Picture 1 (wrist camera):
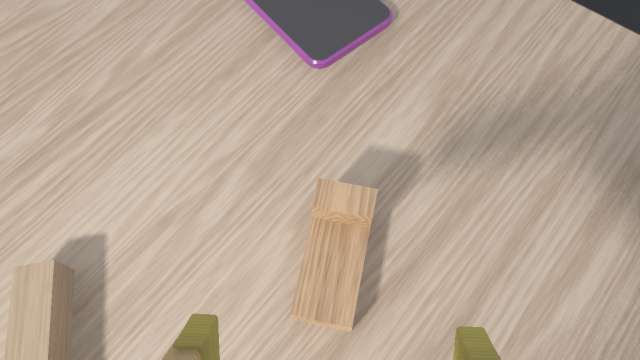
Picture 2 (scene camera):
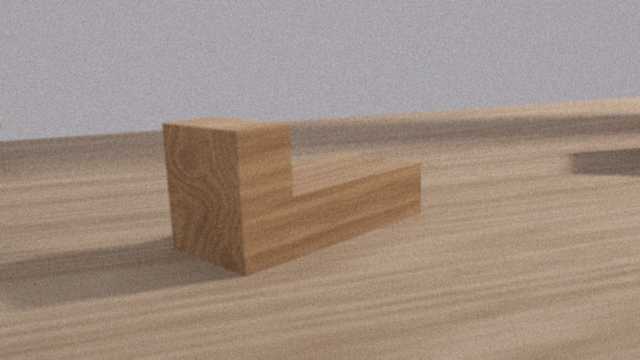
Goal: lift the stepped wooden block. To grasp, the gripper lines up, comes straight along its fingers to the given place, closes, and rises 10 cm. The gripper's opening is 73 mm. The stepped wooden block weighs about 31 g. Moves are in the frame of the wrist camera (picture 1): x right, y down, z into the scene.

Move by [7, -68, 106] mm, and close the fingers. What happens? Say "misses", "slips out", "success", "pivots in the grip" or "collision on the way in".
misses
